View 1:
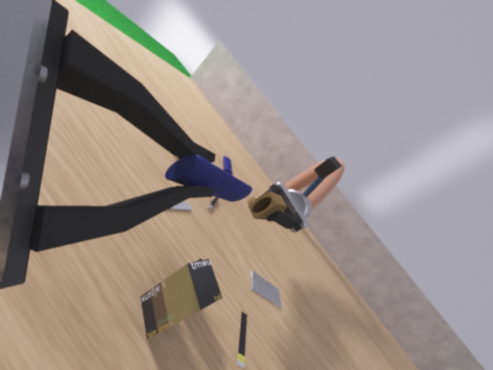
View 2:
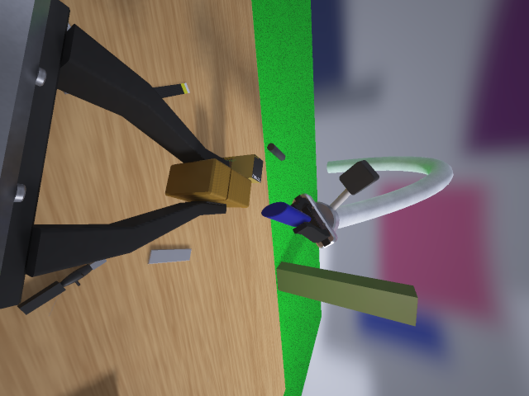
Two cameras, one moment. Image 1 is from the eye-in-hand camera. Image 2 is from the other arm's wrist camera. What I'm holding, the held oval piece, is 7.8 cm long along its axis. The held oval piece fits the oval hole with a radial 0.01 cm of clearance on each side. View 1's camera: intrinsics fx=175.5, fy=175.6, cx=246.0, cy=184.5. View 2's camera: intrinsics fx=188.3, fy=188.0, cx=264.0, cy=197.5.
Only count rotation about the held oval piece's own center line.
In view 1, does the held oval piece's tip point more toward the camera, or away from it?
Away

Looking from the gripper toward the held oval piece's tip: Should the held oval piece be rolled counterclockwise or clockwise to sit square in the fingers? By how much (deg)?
Clockwise, 18°
